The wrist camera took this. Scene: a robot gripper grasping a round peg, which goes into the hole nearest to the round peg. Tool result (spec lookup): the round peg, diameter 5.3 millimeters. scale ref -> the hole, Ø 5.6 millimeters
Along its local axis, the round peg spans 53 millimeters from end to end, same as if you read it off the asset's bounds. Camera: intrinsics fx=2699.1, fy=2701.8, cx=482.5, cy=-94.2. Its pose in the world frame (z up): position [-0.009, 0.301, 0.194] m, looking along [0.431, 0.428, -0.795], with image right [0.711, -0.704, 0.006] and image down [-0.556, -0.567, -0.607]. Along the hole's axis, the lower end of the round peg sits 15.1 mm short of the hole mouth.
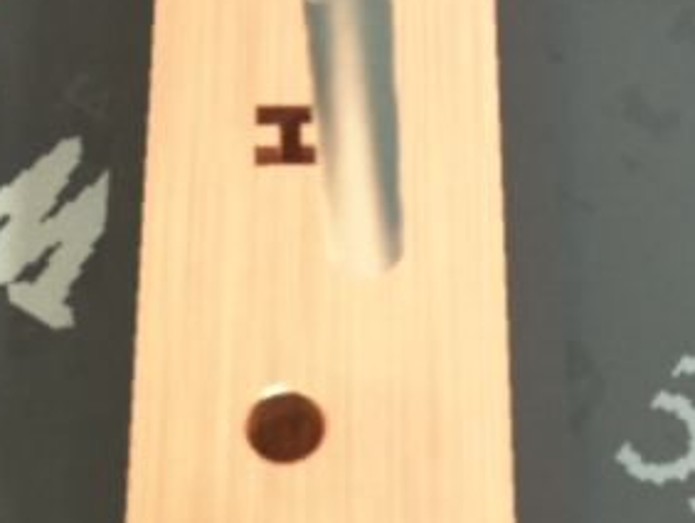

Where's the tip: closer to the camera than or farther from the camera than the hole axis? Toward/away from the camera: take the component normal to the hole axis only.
Farther
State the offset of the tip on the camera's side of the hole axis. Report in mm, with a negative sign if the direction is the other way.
-5
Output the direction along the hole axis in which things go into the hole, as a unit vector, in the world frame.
[0.00, 0.00, -1.00]
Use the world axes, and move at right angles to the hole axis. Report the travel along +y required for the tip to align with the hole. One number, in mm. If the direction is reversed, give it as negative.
0
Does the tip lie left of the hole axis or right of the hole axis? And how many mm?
Right, 6 mm
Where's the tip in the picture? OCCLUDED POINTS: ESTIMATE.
(366, 247)
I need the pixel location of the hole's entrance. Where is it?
(284, 425)
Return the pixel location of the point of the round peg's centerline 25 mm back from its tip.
(349, 31)
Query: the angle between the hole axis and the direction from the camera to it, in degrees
27°
